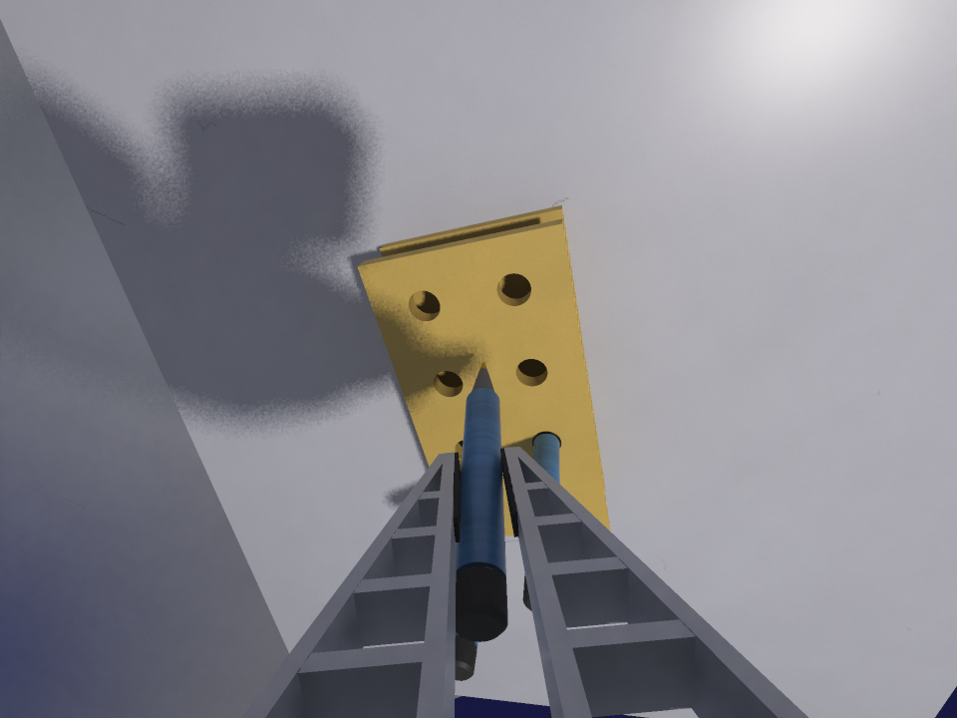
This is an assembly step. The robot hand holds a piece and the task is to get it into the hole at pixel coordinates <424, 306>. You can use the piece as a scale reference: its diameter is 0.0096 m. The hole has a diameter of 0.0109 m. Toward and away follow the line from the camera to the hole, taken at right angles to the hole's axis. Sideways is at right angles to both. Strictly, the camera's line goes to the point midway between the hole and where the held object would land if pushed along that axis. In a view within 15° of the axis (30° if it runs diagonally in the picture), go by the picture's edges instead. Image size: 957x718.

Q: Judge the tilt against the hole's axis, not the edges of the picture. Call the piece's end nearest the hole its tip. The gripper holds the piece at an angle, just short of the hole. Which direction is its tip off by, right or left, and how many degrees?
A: Left, 7 degrees
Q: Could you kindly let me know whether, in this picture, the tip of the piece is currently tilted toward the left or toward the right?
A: The tip is tilted toward the left.
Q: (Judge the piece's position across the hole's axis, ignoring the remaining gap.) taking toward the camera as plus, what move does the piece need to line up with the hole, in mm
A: +5.1 mm
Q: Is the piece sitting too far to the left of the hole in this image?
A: No
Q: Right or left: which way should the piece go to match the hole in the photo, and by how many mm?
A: Left, 25.5 mm
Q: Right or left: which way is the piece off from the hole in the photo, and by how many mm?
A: Right, 25.5 mm
